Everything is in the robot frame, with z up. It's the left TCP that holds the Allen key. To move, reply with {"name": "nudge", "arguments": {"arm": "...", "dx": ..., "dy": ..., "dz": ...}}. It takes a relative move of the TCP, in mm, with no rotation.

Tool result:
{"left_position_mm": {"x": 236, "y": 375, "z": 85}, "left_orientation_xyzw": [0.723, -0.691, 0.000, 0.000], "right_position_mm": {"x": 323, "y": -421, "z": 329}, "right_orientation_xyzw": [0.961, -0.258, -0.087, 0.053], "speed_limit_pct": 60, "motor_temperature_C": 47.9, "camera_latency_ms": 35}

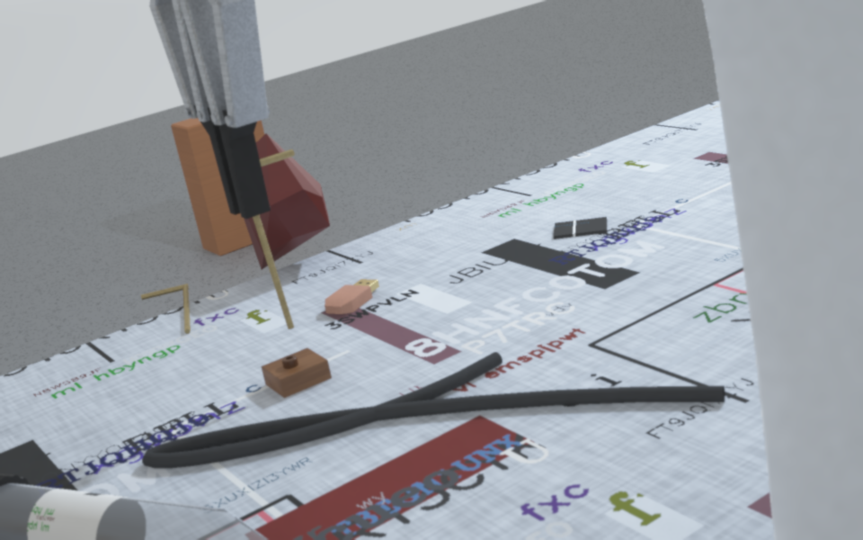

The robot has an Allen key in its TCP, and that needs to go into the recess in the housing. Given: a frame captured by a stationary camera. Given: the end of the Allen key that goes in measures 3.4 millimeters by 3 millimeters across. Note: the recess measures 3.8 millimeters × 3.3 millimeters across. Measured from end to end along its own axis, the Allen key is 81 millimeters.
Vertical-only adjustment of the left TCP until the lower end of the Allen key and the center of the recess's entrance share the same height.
{"name": "nudge", "arguments": {"arm": "left", "dx": 0, "dy": 0, "dz": -13}}

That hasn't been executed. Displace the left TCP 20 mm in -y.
{"name": "nudge", "arguments": {"arm": "left", "dx": 0, "dy": -20, "dz": 0}}

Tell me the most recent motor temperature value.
47.9 C
